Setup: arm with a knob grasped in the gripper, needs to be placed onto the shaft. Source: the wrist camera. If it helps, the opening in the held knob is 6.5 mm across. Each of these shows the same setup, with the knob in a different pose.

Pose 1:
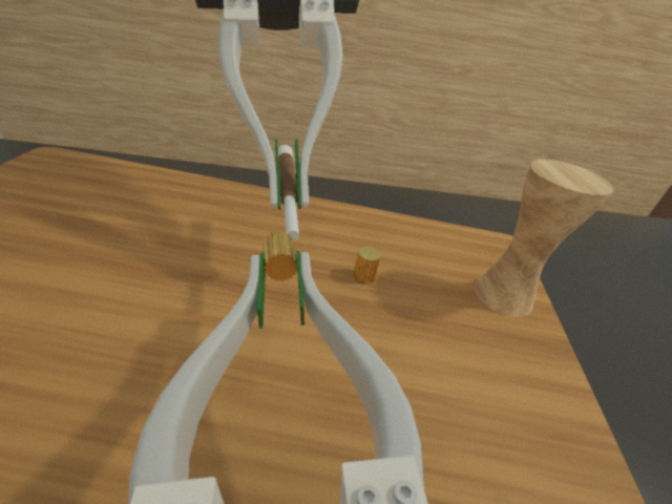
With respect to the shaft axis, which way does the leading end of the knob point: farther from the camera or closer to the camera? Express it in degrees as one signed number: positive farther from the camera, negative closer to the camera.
+10

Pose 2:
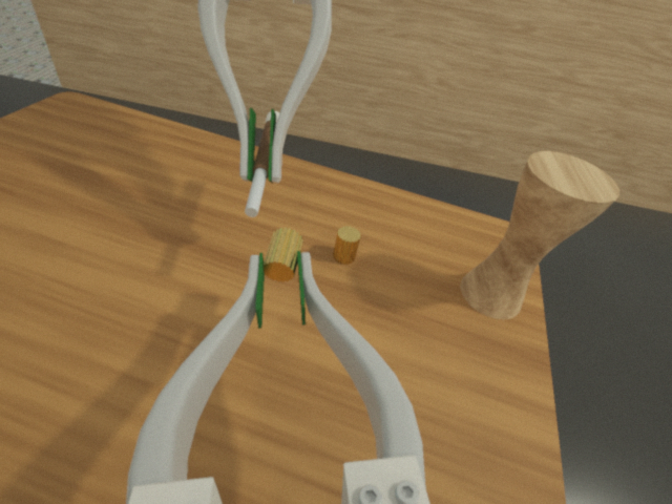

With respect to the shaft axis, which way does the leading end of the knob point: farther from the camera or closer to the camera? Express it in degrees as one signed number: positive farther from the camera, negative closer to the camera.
-3

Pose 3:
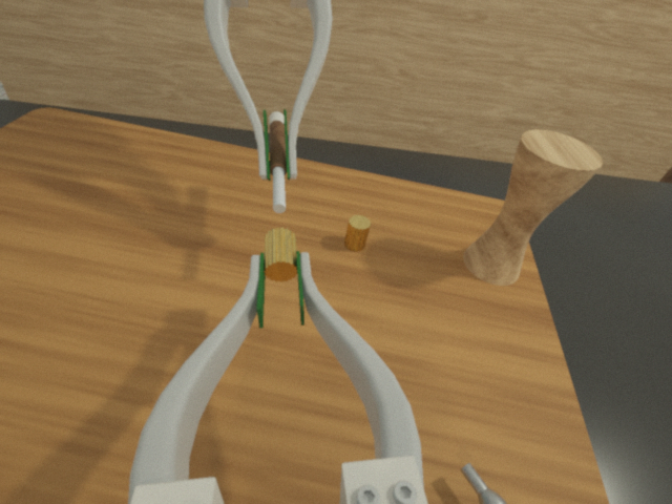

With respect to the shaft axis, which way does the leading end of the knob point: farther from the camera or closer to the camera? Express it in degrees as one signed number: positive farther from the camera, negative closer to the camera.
0
